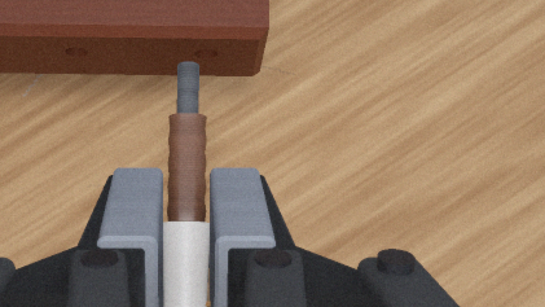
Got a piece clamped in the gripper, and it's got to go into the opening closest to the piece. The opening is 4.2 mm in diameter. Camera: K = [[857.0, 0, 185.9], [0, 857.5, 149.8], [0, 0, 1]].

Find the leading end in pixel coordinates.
[188, 65]

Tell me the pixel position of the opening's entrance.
[206, 53]

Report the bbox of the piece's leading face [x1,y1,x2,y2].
[177, 61, 199, 69]

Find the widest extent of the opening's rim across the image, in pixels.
23 px

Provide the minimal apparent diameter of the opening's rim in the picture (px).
9 px

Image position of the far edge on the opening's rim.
[206, 58]

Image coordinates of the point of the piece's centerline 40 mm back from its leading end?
[185, 291]

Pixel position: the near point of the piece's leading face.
[188, 61]

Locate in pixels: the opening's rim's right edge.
[217, 54]

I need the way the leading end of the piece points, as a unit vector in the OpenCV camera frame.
[0.01, -0.96, 0.29]

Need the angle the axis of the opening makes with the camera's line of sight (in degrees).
67°

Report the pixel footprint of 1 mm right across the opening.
5.5

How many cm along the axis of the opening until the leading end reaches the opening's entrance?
0.36 cm

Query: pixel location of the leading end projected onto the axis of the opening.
[206, 72]

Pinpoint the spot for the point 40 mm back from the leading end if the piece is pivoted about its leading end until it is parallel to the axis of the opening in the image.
[184, 291]

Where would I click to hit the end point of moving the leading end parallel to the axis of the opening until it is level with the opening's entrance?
[188, 46]

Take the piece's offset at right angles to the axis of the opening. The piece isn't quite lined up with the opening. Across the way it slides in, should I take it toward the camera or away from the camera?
away

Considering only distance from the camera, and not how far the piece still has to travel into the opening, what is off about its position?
It is too close to the camera

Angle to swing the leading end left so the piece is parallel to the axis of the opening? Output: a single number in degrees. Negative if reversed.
0
